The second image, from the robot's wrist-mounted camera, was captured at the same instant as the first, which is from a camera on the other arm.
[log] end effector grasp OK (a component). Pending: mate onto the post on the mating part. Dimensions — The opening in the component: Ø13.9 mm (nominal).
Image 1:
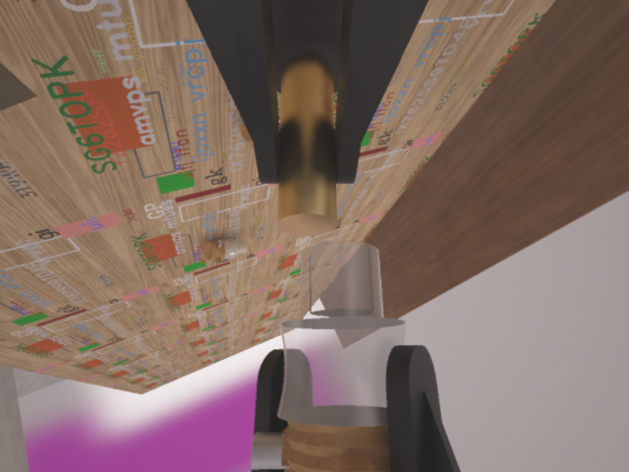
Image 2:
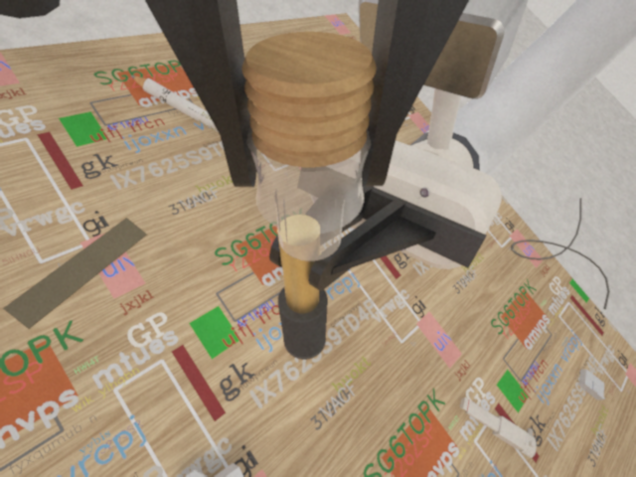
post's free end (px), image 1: (307, 225)
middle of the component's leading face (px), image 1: (339, 253)
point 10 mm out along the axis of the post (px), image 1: (307, 269)
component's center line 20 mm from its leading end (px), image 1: (342, 342)
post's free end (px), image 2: (299, 229)
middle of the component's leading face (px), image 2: (309, 237)
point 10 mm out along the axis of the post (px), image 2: (297, 206)
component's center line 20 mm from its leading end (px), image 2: (309, 183)
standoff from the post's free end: 5.1 mm
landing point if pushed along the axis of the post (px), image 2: (310, 248)
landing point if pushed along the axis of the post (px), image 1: (338, 232)
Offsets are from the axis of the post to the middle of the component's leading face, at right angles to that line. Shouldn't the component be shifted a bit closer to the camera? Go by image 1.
Yes
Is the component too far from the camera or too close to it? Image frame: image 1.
Too far from the camera, by 4.6 mm.
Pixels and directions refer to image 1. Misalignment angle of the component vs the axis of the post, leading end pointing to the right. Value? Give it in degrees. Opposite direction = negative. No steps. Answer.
-0.4
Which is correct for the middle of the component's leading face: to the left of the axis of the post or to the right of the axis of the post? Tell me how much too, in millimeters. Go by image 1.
right, 7.2 mm
